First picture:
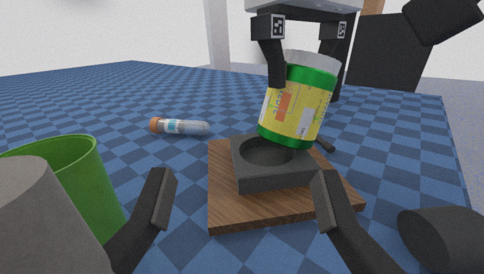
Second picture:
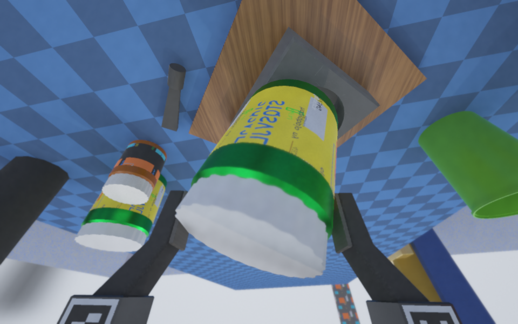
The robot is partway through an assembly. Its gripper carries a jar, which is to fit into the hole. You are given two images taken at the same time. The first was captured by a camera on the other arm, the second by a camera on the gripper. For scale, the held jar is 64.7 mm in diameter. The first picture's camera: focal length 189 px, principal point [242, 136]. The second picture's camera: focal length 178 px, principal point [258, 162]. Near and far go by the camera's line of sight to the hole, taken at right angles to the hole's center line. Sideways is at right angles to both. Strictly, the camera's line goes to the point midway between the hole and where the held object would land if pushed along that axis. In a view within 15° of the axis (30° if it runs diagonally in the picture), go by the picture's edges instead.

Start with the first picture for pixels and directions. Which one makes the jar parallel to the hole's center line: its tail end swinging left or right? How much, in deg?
left, 13.6 degrees
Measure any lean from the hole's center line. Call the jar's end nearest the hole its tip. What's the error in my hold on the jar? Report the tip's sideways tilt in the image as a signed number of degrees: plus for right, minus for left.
-13.6°
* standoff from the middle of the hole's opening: 13.3 mm
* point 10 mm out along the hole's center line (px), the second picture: [304, 133]
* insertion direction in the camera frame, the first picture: [0.04, 0.87, 0.49]
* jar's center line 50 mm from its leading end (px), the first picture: [297, 95]
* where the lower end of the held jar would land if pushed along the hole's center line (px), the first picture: [282, 148]
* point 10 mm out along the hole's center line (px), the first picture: [267, 141]
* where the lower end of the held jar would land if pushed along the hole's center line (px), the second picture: [286, 113]
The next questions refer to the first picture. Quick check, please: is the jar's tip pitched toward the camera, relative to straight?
Yes
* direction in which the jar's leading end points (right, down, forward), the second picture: [0.31, -0.70, 0.64]
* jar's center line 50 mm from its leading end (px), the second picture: [270, 176]
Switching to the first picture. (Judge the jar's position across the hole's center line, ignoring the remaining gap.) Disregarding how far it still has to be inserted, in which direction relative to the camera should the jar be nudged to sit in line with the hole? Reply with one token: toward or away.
toward
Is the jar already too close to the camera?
No
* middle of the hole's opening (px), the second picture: [302, 125]
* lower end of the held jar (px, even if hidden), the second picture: [288, 124]
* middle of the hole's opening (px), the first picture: [266, 149]
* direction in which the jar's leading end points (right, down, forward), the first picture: [-0.24, 0.93, 0.29]
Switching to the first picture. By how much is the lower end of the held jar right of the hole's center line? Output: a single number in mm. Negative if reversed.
17.8
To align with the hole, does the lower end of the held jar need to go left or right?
left
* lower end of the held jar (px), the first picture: [283, 138]
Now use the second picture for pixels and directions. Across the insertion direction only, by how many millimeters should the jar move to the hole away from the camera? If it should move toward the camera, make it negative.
+15.7 mm
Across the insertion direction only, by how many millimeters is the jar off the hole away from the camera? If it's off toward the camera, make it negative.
-15.7 mm
